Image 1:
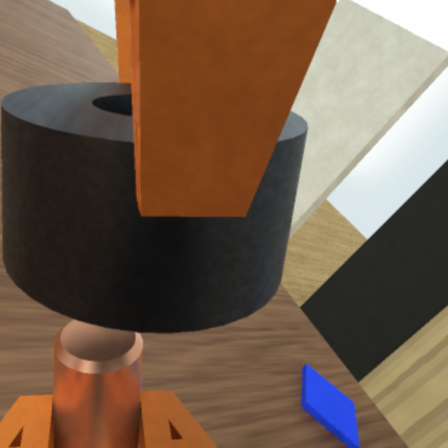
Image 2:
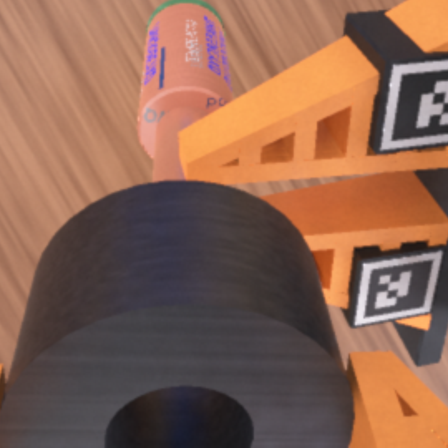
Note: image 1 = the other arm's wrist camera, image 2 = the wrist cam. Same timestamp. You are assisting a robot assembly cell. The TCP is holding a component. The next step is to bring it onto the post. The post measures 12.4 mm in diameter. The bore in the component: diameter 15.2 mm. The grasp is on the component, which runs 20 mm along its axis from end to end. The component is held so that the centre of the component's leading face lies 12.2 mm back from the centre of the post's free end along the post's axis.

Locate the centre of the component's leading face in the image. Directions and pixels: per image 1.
(142, 249)
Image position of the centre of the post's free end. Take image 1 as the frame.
(98, 335)
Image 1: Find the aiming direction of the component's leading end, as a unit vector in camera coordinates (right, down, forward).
[-0.07, 0.96, 0.29]
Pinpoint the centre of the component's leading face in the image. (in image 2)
(177, 295)
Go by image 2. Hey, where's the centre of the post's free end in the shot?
(189, 260)
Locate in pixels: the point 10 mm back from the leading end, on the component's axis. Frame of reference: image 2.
(178, 360)
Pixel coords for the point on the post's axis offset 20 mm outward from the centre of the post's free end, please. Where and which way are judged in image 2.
(191, 378)
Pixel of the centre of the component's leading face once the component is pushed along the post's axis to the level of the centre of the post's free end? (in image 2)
(177, 230)
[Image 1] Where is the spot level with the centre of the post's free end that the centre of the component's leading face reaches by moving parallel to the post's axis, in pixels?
(138, 328)
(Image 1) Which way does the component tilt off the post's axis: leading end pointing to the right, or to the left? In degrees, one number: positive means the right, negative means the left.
-2
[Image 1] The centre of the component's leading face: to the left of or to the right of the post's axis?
right
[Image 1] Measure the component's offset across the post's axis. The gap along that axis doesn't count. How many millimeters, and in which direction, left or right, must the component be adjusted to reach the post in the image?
6 mm, left
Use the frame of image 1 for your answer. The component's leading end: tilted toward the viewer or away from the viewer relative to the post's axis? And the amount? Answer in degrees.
1° away
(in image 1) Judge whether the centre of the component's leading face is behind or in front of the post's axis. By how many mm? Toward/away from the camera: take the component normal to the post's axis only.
2 mm behind
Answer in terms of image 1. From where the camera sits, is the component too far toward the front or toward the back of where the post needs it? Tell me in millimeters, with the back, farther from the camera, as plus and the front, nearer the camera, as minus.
+2 mm
